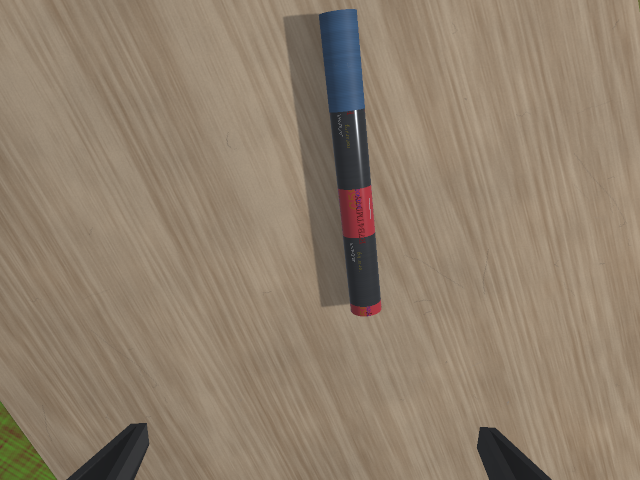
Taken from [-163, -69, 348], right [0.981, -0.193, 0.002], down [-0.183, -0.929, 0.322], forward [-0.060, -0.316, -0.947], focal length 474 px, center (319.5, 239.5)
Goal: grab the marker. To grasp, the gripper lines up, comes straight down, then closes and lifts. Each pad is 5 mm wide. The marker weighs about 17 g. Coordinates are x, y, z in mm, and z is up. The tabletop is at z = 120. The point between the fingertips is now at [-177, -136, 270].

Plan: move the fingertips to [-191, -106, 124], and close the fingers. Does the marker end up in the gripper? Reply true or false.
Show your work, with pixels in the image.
Open fingertips: [206, 169] and [347, 172]
Their height above the table: 4 mm
Way in: a finger hits the marker at [354, 182].
Answer: false

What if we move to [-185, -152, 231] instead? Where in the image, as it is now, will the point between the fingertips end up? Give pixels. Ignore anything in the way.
[300, 388]

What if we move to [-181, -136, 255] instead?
[297, 392]

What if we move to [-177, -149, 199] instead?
[322, 321]

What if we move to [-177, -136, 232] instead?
[315, 337]

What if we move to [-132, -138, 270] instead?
[537, 407]
